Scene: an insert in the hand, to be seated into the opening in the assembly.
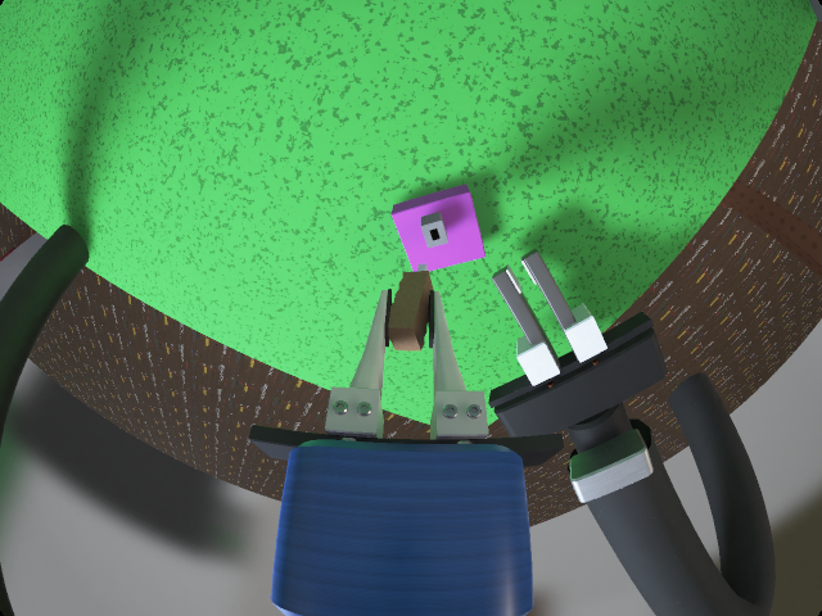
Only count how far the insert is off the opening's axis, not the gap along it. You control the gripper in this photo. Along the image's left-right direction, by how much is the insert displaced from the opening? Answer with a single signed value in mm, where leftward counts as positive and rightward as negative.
+7.2 mm
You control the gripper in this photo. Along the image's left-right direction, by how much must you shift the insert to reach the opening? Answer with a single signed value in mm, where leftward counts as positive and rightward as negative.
-7.2 mm
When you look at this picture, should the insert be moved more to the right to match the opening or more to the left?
right
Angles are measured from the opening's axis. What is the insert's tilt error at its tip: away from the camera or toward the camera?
The tip is off by 8° toward the camera.
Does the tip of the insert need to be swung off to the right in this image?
No.
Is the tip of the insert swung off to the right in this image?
Yes.
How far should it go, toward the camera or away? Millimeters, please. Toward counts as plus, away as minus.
+10.8 mm
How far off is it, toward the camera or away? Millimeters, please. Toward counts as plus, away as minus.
-10.8 mm
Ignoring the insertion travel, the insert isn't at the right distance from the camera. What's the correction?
Bring it closer to the camera.
